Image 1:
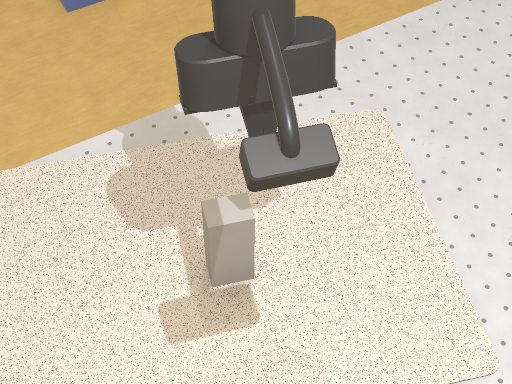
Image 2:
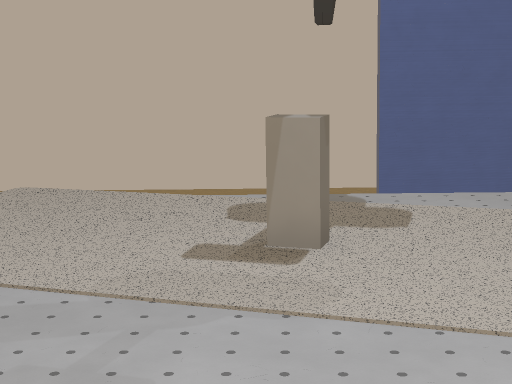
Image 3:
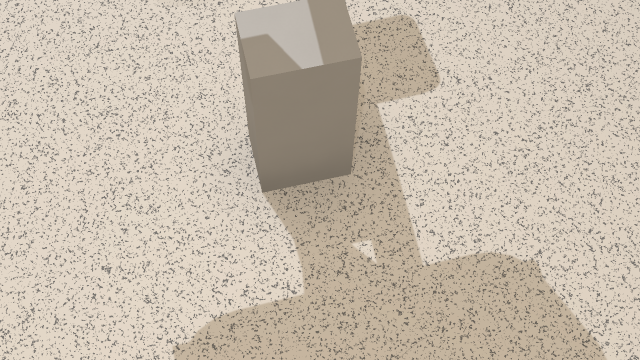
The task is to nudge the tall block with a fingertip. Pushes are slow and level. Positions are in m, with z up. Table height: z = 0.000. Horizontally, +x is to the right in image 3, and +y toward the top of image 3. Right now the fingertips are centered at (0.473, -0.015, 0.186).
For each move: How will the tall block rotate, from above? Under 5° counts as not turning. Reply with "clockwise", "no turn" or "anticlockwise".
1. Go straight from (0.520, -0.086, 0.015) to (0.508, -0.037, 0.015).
no turn
